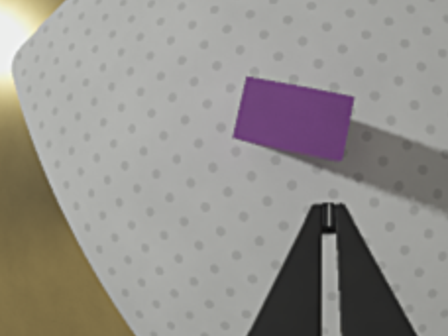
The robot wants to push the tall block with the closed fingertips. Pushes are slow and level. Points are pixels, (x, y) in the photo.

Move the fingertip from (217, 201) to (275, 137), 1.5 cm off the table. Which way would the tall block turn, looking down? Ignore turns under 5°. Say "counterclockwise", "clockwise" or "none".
clockwise
